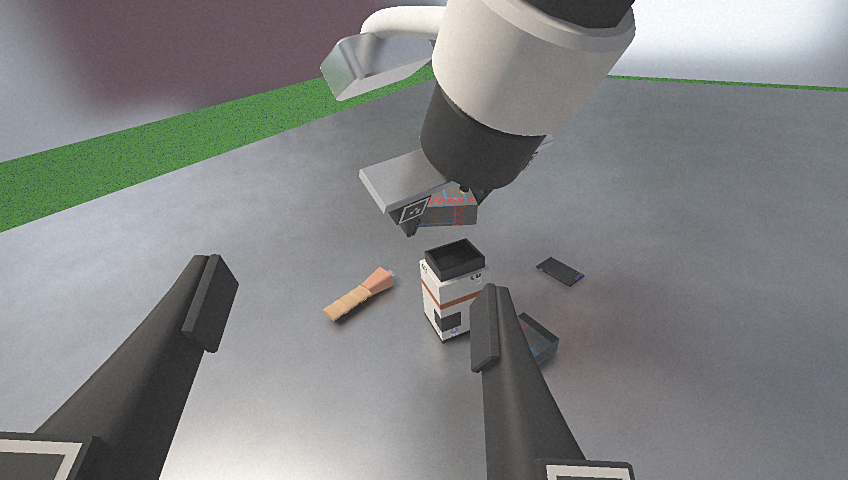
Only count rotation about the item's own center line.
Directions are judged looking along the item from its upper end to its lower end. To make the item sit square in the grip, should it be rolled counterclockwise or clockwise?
Counterclockwise

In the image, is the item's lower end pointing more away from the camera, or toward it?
Away

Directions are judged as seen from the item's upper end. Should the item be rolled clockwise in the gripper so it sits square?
No

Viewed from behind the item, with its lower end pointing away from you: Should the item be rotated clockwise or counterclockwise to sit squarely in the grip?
Counterclockwise
